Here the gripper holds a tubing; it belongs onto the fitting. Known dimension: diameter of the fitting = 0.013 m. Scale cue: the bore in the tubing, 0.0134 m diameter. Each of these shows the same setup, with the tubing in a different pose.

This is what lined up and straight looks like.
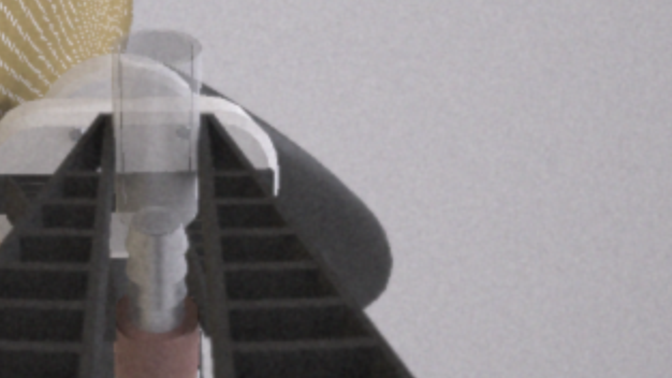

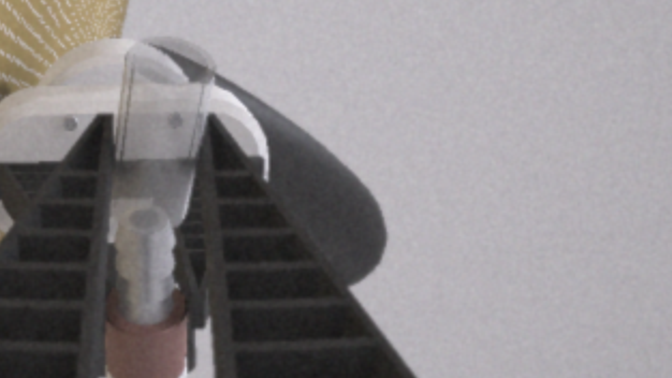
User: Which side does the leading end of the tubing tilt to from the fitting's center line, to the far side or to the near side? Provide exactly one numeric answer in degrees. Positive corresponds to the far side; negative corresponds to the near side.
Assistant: +7.3
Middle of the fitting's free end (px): (144, 218)
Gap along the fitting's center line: 5.6 mm

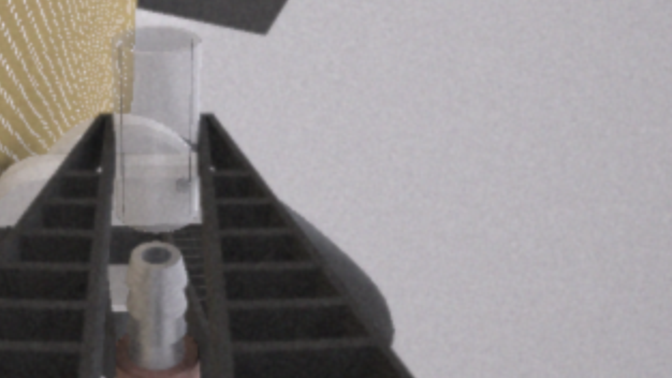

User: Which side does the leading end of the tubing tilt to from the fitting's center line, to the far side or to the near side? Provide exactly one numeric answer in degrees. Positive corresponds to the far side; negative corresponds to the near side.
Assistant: 0.0
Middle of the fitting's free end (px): (156, 255)
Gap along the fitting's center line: 10.7 mm

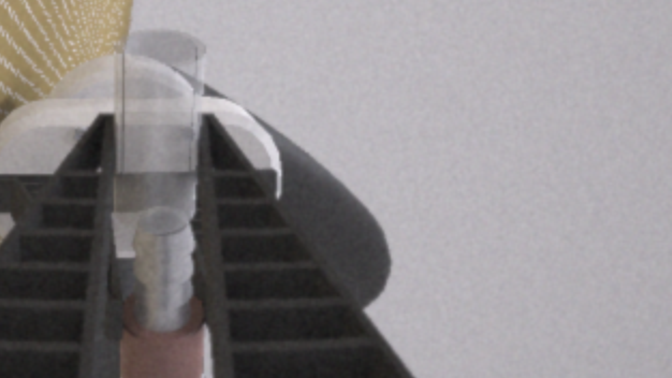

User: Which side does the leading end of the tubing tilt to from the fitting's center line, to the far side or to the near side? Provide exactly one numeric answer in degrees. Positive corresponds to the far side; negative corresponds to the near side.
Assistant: +0.1
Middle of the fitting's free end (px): (163, 220)
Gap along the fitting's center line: 3.7 mm

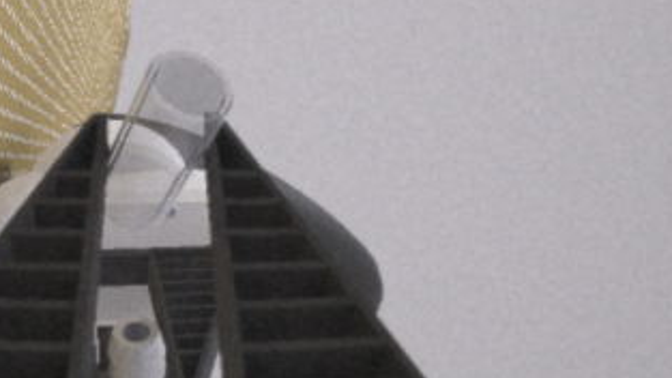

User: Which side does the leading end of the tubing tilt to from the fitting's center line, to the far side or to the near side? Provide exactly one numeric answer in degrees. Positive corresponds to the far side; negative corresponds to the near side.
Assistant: +20.7
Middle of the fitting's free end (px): (136, 331)
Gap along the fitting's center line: 31.1 mm

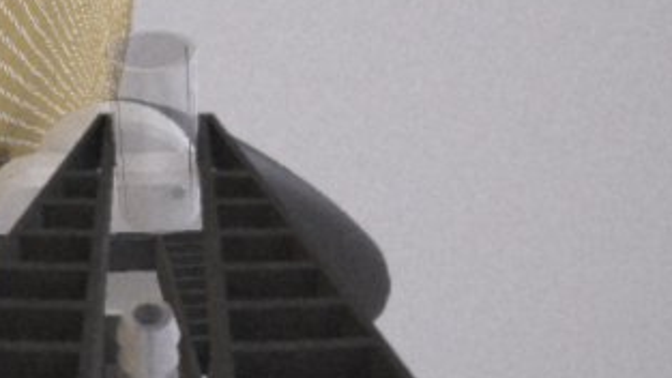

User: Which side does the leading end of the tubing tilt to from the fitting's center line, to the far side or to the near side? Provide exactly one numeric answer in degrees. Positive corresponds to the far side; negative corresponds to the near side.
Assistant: +2.0
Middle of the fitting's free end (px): (147, 314)
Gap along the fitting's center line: 17.7 mm

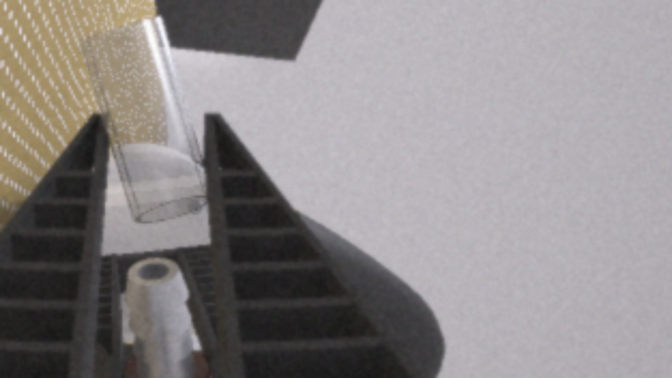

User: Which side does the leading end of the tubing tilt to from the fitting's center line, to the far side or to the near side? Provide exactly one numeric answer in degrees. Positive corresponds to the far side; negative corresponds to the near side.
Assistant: -16.3
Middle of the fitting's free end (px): (153, 271)
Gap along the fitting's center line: 14.0 mm

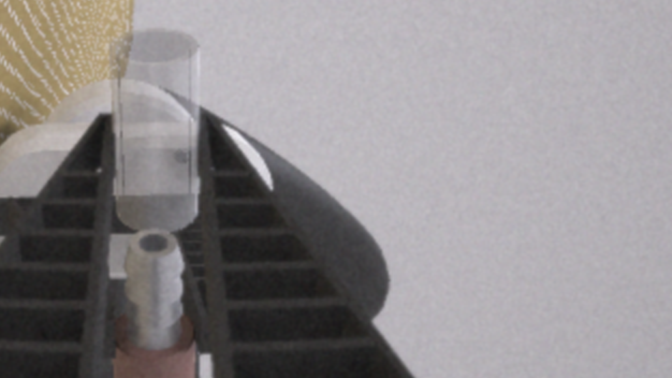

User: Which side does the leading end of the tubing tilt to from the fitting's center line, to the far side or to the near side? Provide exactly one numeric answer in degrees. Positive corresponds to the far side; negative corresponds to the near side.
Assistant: +0.6
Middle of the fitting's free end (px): (153, 243)
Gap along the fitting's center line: 11.8 mm
